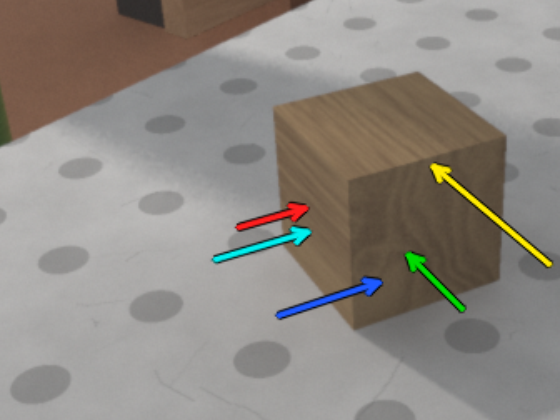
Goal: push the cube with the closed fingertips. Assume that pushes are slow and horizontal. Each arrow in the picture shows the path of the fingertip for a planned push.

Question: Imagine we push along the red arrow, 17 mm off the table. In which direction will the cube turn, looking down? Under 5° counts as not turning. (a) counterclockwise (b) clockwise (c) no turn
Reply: b
